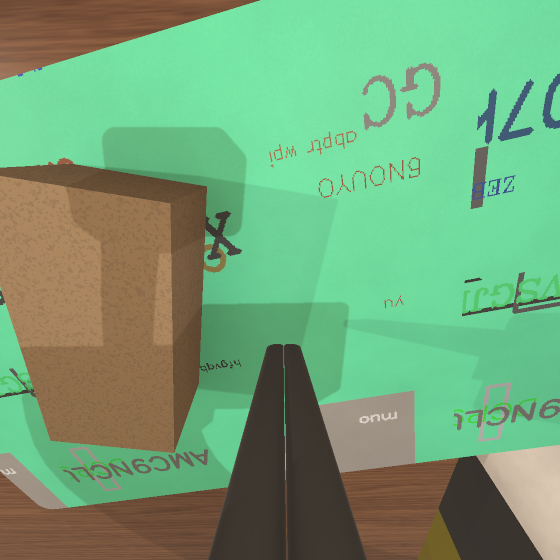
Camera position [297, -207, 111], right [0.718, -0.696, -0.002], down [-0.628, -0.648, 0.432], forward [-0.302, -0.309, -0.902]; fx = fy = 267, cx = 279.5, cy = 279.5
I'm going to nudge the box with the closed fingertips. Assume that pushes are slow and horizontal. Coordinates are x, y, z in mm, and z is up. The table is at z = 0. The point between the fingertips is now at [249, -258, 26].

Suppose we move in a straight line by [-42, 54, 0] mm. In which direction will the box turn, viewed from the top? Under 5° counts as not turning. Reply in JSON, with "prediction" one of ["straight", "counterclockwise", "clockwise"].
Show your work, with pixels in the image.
The push goes from [283, 348] to [108, 327].
In the image, it goes mostly left.
The center of mass is at [126, 317]. Projected to the push's height, it's at [116, 327].
The push's line passes through the center of mass.
Pushing left, through the center of mass, slides it with almost no turn.
Answer: {"prediction": "straight"}
